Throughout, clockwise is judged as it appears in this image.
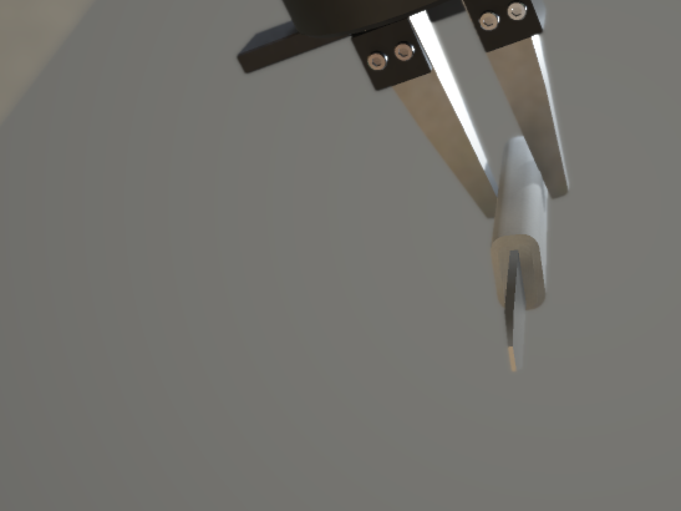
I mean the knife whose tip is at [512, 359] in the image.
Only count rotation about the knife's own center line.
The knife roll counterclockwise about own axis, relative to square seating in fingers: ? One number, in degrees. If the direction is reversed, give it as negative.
-13.8
